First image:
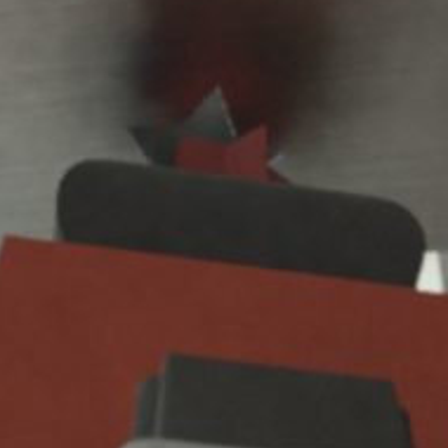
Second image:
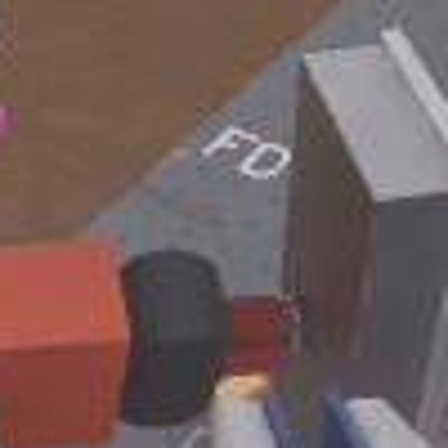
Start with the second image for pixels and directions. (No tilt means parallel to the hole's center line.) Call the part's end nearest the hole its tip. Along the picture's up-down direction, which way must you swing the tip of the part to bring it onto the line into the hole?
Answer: Upward
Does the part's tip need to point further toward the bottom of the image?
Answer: No
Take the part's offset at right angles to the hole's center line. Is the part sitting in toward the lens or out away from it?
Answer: out
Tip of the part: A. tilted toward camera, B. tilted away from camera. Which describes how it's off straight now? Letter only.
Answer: B
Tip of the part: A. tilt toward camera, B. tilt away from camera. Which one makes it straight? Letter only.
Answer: A
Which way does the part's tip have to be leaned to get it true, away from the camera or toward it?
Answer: Toward
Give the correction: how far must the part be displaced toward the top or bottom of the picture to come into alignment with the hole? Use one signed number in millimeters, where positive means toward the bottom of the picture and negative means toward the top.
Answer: -2.9 mm
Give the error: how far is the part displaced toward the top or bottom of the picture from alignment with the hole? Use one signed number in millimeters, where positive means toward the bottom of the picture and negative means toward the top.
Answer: +2.9 mm
